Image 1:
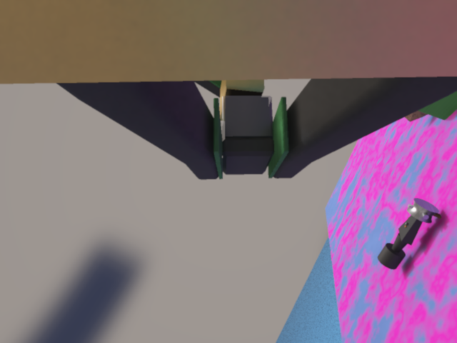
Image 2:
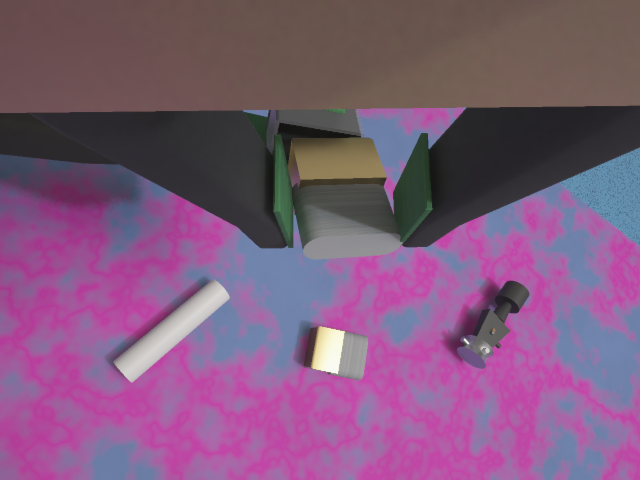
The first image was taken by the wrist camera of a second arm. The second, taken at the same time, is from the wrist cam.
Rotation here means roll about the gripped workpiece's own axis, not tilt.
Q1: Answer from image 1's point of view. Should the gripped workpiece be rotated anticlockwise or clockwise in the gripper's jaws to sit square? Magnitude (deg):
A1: Clockwise, 9.8°

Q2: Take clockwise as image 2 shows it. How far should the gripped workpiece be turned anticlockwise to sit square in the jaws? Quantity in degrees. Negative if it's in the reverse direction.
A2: 9.8

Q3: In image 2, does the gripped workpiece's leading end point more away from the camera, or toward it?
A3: Away

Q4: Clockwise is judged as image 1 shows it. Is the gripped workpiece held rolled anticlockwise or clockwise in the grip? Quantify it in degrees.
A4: Anticlockwise, 9.8°

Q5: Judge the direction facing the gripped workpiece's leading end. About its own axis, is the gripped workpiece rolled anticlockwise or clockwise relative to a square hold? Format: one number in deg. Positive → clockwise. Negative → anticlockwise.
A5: -9.8
